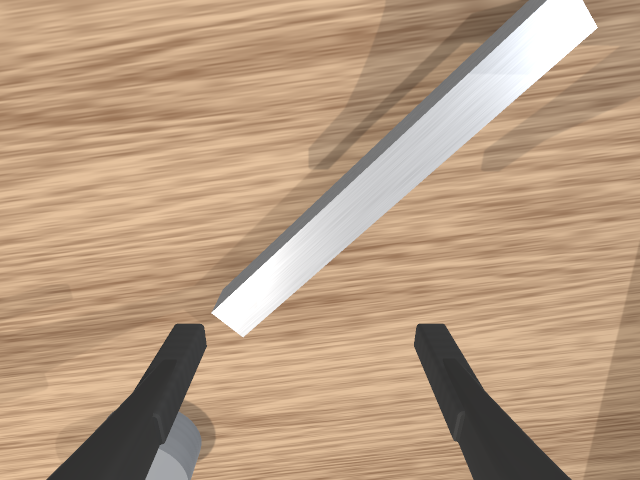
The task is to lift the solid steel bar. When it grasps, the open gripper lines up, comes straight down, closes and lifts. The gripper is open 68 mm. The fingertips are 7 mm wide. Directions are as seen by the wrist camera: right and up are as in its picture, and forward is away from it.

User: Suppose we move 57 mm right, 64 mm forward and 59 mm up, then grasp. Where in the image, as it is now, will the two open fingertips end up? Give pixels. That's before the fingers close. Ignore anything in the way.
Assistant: (359, 184) and (491, 186)

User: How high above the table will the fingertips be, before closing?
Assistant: 5 mm

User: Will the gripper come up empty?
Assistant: Yes

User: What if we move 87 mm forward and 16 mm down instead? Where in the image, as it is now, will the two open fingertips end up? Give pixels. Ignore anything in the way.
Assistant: (256, 322) and (373, 322)
